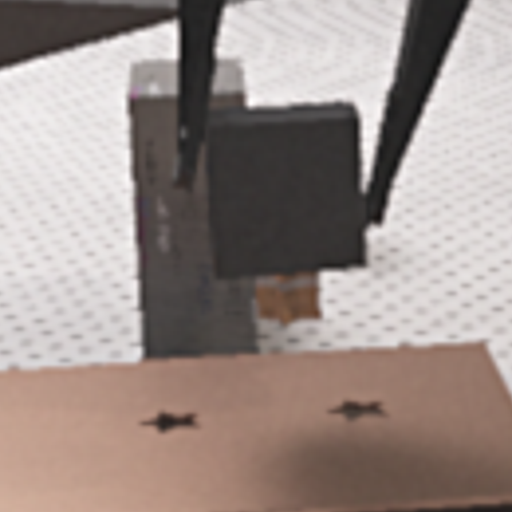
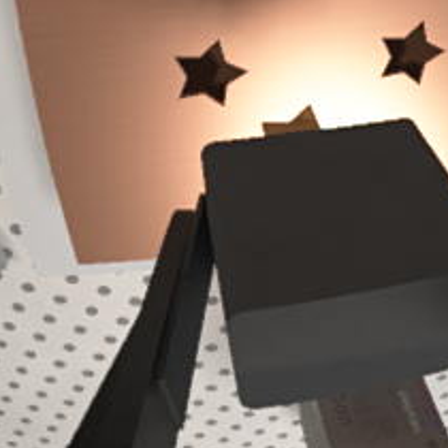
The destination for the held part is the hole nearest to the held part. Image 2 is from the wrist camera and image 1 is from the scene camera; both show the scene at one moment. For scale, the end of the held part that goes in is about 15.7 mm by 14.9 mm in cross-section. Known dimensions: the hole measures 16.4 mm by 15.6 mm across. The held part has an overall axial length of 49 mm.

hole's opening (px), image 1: (358, 409)
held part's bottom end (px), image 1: (292, 316)
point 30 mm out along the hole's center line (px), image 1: (354, 288)
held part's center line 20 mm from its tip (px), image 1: (287, 234)
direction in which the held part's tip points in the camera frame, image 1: [0.04, 0.96, 0.27]
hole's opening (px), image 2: (208, 75)
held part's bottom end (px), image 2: (297, 139)
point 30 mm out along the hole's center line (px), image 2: (219, 155)
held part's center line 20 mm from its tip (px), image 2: (321, 206)
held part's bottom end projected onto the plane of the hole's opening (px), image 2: (277, 80)
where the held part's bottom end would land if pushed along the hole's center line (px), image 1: (296, 409)
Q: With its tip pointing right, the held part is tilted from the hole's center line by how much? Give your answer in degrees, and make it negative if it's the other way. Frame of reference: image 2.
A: -1
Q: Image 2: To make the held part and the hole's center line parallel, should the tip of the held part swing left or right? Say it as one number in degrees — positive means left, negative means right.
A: -1
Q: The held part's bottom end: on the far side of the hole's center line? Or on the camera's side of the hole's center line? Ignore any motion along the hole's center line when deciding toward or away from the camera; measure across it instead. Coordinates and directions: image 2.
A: far side
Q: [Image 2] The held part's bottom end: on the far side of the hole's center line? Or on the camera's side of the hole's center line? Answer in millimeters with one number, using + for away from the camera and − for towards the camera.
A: 5
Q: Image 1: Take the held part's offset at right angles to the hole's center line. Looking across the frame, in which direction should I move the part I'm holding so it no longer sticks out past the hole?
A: To the right.
